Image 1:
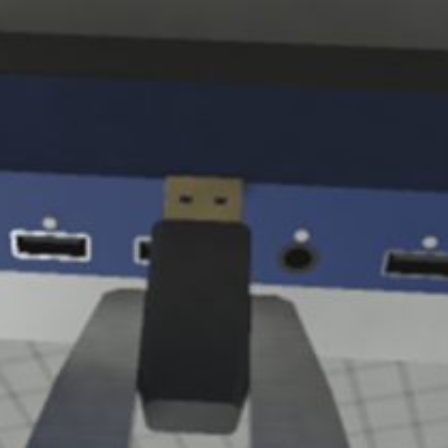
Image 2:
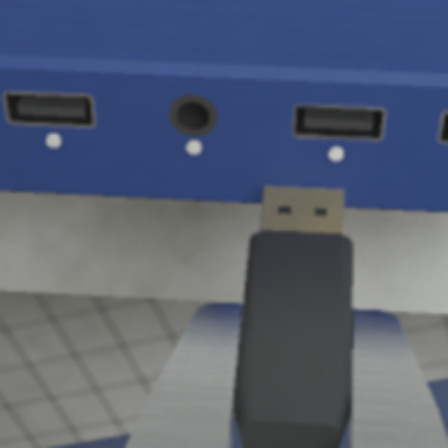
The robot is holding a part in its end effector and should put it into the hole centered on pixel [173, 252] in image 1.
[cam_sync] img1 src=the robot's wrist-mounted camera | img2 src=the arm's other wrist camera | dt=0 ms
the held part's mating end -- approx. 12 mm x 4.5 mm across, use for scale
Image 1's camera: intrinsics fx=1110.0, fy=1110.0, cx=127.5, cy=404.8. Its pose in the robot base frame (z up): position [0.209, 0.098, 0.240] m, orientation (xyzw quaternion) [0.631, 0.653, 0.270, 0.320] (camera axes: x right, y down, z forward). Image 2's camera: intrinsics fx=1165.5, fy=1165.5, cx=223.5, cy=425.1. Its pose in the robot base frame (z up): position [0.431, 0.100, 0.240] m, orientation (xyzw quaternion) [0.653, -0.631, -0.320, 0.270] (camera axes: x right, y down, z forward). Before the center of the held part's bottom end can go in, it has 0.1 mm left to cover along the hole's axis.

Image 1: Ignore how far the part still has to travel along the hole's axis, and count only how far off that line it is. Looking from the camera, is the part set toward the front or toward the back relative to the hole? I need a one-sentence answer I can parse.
It is set toward the front.
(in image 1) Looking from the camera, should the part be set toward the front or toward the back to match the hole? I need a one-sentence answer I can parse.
It should be set toward the back.
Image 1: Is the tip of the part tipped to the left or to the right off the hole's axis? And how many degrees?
0.0 degrees
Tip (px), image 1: [203, 188]
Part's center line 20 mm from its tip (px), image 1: [199, 274]
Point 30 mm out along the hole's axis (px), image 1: [163, 385]
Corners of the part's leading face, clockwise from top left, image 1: [166, 175], [242, 178], [240, 201], [165, 198]
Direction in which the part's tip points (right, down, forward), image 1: [0.08, -0.76, 0.65]
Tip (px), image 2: [303, 198]
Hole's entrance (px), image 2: [338, 122]
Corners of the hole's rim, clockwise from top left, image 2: [296, 105], [384, 109], [380, 138], [294, 134]
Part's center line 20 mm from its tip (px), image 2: [298, 289]
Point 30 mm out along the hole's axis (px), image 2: [335, 263]
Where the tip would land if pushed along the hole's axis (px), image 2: [303, 198]
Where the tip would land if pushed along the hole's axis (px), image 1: [203, 187]
